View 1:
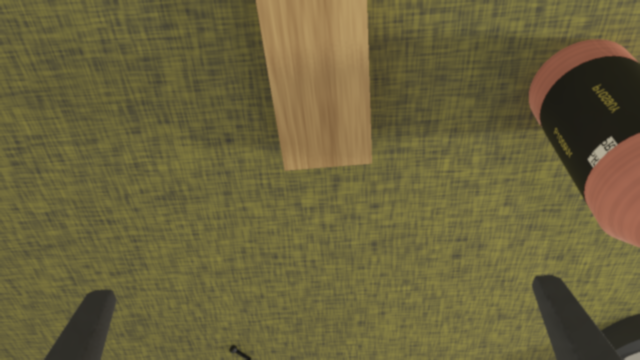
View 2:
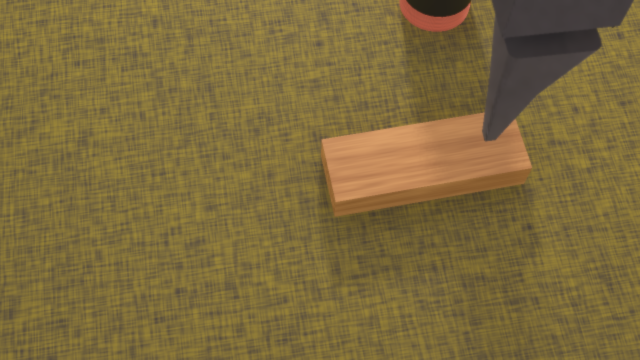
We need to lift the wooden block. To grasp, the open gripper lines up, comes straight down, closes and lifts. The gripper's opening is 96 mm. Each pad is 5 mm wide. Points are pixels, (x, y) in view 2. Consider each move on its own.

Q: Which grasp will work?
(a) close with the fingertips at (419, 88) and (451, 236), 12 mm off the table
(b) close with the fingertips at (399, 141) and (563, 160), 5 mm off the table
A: (a)

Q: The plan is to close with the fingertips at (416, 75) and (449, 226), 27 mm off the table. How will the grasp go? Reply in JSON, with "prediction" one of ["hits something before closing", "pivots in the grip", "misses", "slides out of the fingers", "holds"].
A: {"prediction": "misses"}

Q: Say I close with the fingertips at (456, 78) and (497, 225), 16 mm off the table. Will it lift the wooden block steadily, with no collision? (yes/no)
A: yes

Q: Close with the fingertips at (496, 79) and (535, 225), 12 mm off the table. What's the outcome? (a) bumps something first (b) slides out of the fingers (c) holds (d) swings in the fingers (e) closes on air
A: c

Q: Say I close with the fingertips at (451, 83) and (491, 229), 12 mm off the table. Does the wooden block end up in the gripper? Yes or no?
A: Yes

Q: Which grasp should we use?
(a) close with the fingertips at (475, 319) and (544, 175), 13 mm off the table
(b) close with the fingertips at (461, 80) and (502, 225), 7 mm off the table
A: (b)

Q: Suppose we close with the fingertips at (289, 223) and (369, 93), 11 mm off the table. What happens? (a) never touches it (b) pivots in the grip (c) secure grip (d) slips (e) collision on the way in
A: d

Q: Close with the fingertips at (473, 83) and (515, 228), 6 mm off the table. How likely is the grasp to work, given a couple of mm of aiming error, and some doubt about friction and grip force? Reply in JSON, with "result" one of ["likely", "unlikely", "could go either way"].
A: {"result": "likely"}
